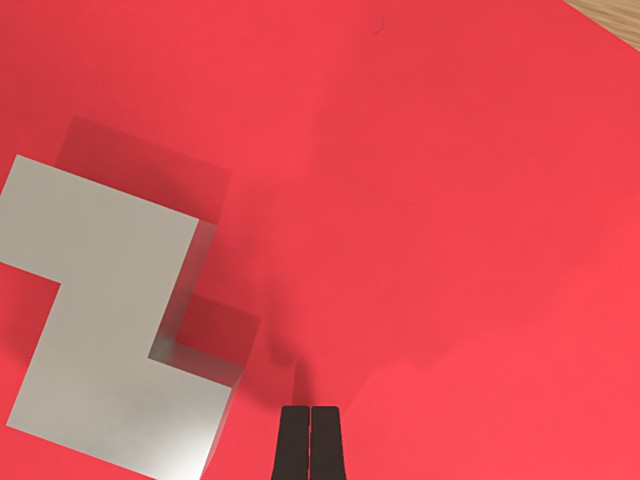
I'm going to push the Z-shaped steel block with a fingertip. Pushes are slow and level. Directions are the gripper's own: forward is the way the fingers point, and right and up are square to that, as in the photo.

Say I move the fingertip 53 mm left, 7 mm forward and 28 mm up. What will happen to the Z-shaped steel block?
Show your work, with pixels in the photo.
The push goes from [310, 426] to [137, 326].
In the photo, it goes mostly left.
The center of mass is at [122, 315].
The push's line passes through the center of mass.
Pushing left, through the center of mass, slides it with almost no turn.
Answer: It slides along with almost no turn.

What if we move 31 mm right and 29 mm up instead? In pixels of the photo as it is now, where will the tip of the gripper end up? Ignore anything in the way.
[417, 340]

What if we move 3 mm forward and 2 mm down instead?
[310, 426]
